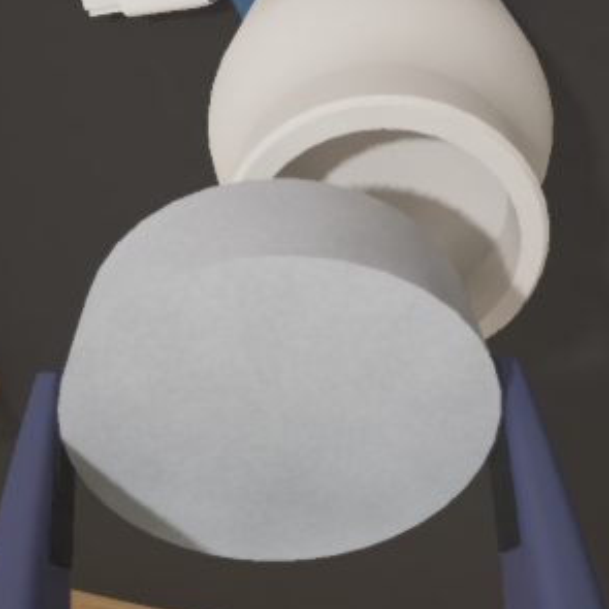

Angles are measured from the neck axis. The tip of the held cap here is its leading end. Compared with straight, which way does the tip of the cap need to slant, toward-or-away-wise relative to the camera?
Toward the camera

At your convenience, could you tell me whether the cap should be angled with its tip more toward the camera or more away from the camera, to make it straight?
Toward

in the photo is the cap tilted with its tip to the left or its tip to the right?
left

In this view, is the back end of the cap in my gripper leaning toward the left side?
No

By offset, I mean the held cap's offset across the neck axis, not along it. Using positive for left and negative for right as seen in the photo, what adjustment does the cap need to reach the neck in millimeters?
-15.2 mm

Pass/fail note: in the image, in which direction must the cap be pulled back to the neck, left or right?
Right

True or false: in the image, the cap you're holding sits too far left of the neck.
True

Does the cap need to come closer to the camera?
Yes.

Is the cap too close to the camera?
No.
